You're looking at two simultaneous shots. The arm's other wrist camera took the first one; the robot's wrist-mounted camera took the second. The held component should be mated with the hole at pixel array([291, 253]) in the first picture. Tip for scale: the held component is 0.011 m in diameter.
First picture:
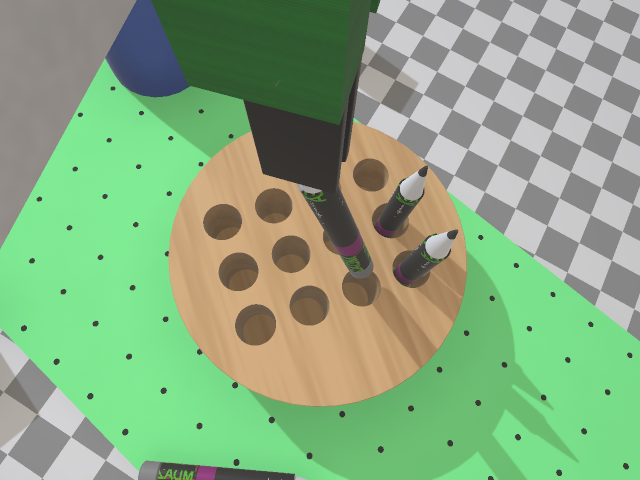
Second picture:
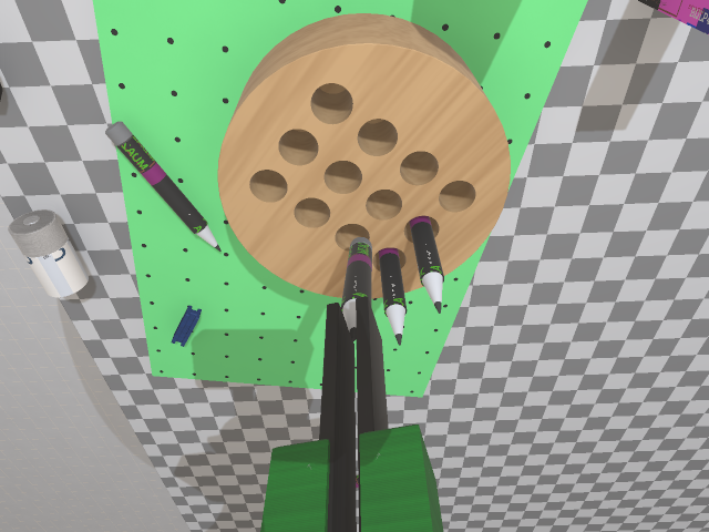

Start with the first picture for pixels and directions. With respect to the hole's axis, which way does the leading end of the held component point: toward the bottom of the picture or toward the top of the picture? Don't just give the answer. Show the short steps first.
Leading end at [361, 267]
50 mm back along its center line: [334, 216]
If it were straight, that would be at [385, 233]
The difference has a component of 19.1 px toward the top of the picture
At about 2.84 px/mm, that's 19.1 / 2.84 = 6.7 mm
Its back end leans asin(6.7 / 50) = 8° that way, so its leading end points toward the bottom of the picture
Final answer: Down
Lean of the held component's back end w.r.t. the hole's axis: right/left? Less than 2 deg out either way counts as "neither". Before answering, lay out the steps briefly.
Leading end at [361, 267]
50 mm back along its center line: [334, 216]
If it were straight, that would be at [385, 233]
The difference has a component of 48.5 px left
At about 2.97 px/mm, that's 48.5 / 2.97 = 16.3 mm
Its back end leans asin(16.3 / 50) = 19° that way, so its leading end points right
Final answer: Left
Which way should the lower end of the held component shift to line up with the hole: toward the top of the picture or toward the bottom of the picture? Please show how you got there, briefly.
Leading end at [361, 267], hole at [291, 253]
Gap along the axis ≈ 13.9 mm
Pushed straight in, it lands at [357, 274]
Its miss has a component of 19.4 px toward the bottom of the picture
Scale that way ≈ 2.08 px/mm
Offset = 19.4 / 2.08 = 9.3 mm
Final answer: Up
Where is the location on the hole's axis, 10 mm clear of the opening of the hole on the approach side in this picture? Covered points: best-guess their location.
[291, 248]
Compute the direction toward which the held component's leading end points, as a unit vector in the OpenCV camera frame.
[0.27, 0.41, 0.87]
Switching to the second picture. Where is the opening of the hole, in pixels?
[343, 177]
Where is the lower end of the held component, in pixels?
[361, 247]
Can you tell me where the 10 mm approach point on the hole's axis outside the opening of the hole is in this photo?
[343, 188]
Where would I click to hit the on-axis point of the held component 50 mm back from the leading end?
[358, 284]
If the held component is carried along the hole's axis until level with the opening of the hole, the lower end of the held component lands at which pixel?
[360, 230]
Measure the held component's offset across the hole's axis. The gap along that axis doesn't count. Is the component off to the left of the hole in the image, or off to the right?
It's off to the right.
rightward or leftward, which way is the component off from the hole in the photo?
rightward
